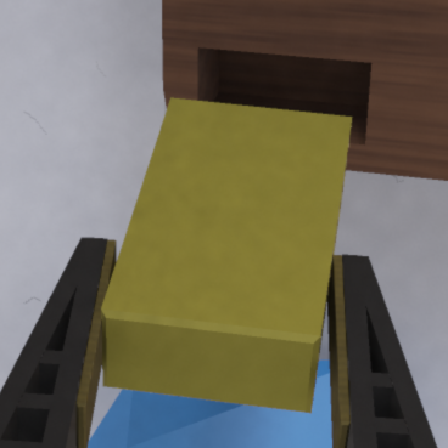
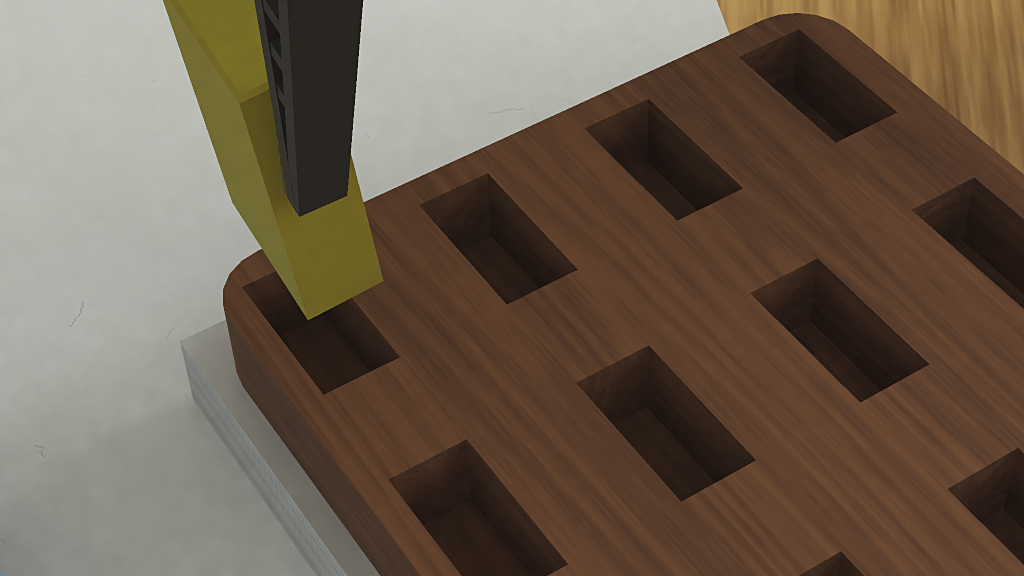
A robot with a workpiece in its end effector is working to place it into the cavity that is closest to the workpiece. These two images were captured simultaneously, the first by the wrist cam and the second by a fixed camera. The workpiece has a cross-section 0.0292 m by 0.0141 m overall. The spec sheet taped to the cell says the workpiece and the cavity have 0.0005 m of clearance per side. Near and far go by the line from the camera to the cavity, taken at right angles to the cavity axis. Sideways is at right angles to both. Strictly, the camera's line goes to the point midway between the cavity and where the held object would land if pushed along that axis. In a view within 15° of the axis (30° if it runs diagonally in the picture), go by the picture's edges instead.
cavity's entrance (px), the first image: [282, 96]
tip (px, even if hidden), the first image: [258, 142]
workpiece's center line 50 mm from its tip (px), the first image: [213, 337]
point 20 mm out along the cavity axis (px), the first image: [259, 144]
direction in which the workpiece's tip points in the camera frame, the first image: [0.16, -0.68, 0.71]
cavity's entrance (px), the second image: [319, 321]
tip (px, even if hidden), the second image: [307, 243]
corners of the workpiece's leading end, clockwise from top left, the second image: [239, 206], [303, 174], [377, 282], [311, 317]
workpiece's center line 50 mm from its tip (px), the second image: [246, 43]
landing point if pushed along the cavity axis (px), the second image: [318, 320]
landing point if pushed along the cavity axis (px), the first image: [281, 96]

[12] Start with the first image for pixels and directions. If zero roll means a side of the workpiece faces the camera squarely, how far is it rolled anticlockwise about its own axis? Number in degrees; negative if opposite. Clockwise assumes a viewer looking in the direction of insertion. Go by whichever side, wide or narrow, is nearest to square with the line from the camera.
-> 8

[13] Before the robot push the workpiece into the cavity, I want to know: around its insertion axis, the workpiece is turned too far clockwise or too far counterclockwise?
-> Too far clockwise

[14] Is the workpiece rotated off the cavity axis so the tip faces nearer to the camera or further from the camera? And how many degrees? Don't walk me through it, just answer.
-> nearer, 5 degrees

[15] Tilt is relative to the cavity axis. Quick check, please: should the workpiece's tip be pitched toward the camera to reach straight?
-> No

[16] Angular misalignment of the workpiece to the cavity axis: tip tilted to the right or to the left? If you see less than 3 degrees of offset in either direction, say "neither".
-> left

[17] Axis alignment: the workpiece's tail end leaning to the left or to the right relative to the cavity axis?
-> right

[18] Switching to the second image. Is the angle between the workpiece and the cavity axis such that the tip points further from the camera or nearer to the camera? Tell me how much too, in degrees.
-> further, 7 degrees

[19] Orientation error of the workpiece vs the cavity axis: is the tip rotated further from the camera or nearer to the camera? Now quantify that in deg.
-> further, 7 degrees

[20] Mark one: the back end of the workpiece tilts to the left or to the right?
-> left
